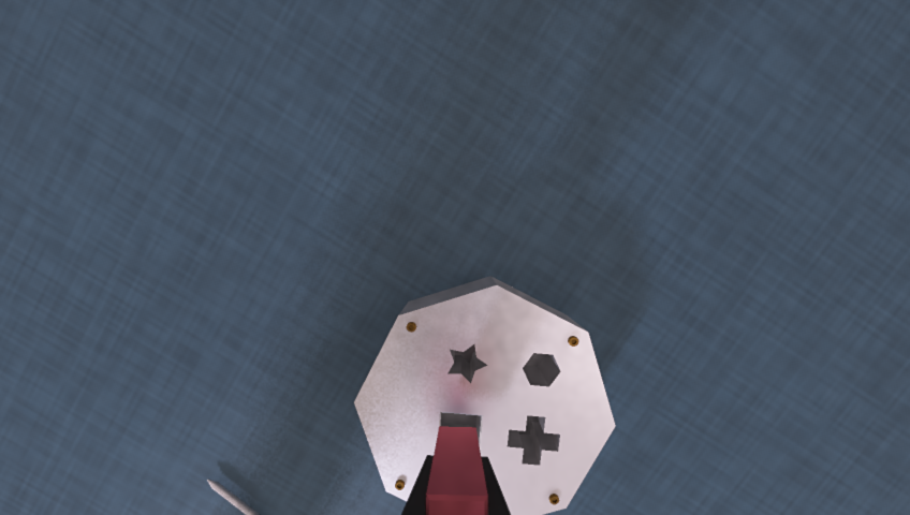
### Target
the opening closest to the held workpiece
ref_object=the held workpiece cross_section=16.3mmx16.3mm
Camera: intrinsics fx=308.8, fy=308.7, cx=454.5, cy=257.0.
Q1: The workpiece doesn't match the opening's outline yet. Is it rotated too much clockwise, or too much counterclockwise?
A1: It's rotated too much counterclockwise.
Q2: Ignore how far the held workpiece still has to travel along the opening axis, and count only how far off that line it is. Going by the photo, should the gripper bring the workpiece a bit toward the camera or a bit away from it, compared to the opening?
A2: A bit away from the camera, 1.0 mm.
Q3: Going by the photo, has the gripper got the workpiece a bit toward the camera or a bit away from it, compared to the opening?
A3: A bit toward the camera, 1.0 mm.
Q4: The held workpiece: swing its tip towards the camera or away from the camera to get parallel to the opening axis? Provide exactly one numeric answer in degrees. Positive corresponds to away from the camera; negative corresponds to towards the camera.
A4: -17.1
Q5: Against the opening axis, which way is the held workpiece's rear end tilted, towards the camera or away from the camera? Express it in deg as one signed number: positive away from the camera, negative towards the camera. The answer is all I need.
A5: -17.1
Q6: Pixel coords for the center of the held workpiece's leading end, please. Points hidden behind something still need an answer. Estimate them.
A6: [457, 446]
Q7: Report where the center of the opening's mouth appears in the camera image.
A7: [459, 433]
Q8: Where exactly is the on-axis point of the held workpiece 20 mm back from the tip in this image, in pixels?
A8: [457, 467]
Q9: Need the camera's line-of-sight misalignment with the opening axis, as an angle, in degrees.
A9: 34.7
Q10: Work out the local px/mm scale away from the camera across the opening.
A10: 2.0
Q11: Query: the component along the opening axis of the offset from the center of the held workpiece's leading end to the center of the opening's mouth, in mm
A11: 10.0
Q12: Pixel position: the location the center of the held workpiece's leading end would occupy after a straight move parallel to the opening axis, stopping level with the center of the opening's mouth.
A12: [457, 431]
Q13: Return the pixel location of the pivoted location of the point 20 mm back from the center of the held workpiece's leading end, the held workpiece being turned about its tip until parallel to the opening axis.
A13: [456, 483]
